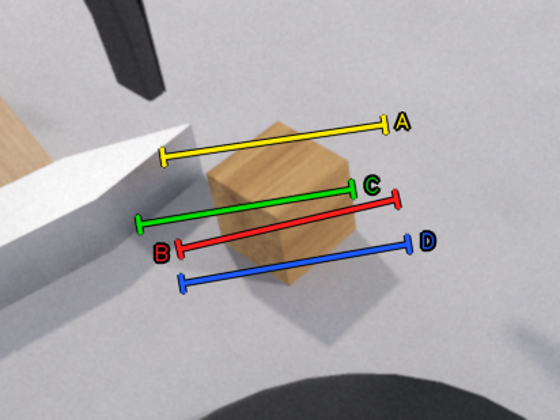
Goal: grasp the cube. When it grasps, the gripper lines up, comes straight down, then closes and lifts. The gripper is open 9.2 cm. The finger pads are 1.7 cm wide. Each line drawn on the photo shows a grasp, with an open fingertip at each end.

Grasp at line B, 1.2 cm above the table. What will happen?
It's held firmly, and lifts cleanly.
